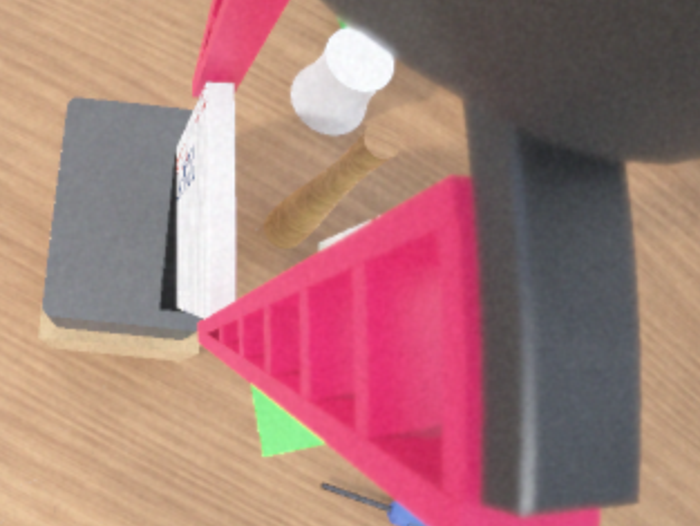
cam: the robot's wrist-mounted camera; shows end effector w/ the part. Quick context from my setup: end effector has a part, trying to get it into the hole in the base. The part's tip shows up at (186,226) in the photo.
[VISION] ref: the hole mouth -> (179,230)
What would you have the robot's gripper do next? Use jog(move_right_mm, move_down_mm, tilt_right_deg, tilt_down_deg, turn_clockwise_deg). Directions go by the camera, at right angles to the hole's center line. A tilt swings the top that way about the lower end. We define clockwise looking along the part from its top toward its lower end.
jog(-1.1, -1.1, 1, -8, 6)

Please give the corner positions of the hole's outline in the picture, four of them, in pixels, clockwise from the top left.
(175,153), (198,156), (183,311), (159,309)

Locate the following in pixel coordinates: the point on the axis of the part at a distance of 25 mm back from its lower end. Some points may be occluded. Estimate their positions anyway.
(194,220)

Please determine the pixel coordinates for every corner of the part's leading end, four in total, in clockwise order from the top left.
(177,147), (195,147), (195,307), (177,307)

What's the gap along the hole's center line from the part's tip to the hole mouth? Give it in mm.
Unclear when looking along the axis: about 0 to 18 mm. A side view would settle it.

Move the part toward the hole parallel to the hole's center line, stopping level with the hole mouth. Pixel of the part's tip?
(182,234)

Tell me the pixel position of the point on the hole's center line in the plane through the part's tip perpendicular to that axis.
(183,223)

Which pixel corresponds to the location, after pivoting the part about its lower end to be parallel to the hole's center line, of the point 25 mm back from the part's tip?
(196,208)
